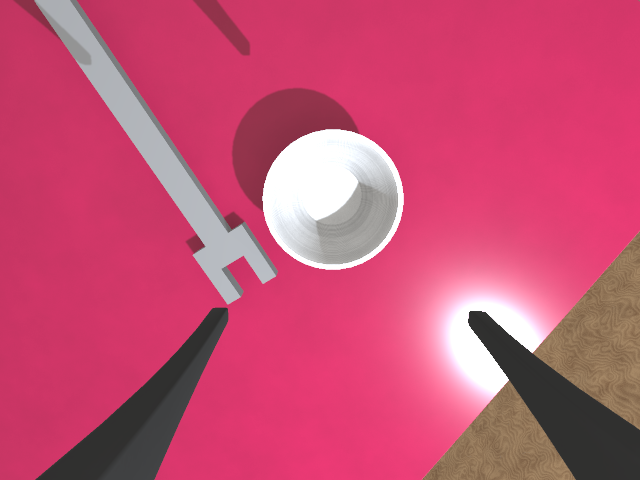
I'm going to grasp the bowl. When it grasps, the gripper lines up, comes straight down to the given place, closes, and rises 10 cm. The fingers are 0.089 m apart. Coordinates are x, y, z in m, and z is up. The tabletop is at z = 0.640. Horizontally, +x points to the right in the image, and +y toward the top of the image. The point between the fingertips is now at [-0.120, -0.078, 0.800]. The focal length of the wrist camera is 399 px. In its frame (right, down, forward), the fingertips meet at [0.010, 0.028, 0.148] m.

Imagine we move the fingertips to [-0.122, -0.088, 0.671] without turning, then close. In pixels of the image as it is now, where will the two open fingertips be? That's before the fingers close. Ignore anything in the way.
[269, 251] and [398, 253]

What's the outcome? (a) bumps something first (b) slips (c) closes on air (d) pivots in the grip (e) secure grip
b
